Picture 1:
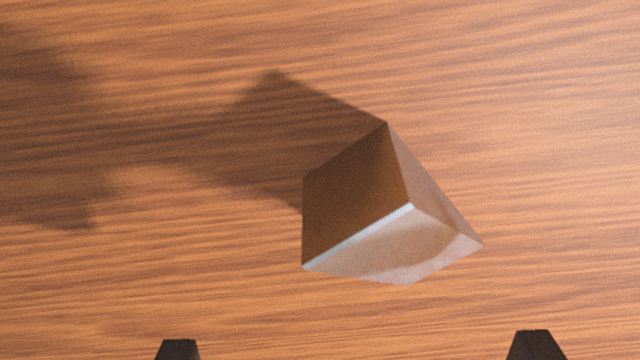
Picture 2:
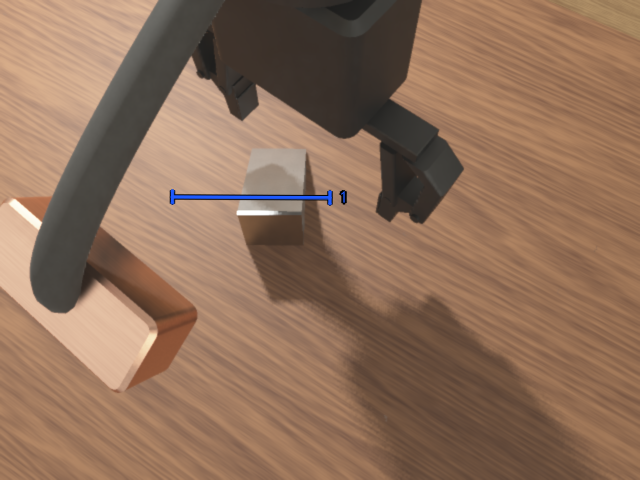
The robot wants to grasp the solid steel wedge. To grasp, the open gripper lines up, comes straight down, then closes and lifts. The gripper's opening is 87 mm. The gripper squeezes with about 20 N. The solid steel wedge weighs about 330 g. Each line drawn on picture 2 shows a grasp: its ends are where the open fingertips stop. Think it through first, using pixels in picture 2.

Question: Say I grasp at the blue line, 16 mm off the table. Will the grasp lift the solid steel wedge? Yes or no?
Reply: Open fingertips: (172, 196) and (329, 197)
Way in: clear.
The fingers overlap it by 15 mm from their tips.
Width at the pads: 31 mm
Once gripped, the pads press on it head-on.
Weight: about 330 g
Center of mass: (274, 199), 1 mm horizontally from the middle of where it's gripped
The pads can hold that.
Answer: Yes
